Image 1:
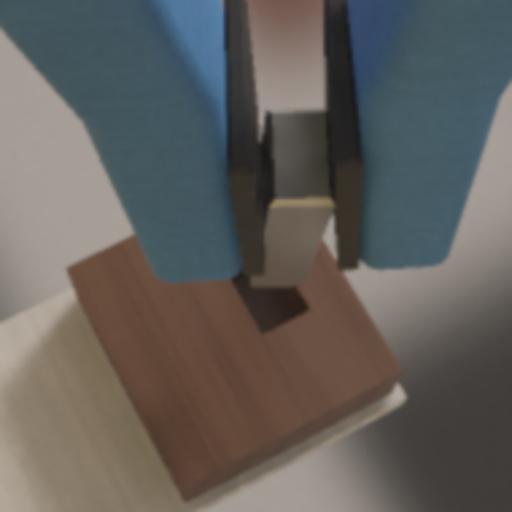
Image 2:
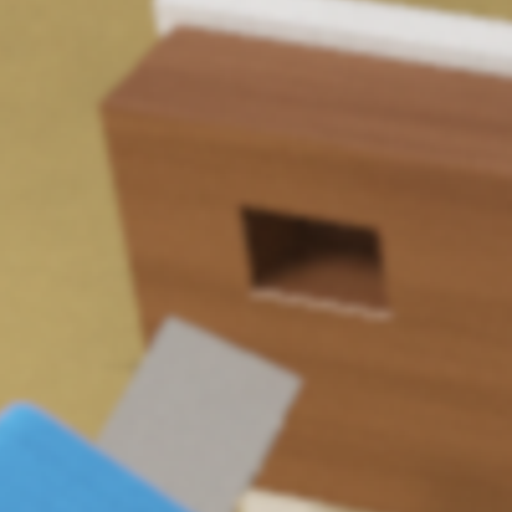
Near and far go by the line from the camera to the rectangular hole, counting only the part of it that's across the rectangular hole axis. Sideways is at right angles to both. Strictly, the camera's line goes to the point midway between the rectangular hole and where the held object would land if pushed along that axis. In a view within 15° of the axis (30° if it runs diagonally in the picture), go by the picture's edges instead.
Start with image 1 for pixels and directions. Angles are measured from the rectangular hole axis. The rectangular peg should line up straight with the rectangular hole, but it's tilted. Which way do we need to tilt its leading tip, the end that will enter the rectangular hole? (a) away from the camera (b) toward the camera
b
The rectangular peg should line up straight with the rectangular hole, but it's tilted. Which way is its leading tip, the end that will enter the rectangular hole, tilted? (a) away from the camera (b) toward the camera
a
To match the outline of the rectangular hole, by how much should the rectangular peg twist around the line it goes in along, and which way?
Anticlockwise, 26.4°.
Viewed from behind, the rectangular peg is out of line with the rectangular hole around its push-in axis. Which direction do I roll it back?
Counterclockwise
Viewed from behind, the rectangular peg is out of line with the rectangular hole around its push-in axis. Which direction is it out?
Clockwise
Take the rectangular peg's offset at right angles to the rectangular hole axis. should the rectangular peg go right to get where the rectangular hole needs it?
no
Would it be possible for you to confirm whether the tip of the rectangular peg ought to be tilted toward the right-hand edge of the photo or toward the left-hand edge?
It ought to be tilted toward the right-hand edge.
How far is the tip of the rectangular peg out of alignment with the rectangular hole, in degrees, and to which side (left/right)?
2.5 degrees, left
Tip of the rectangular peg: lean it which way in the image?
Right
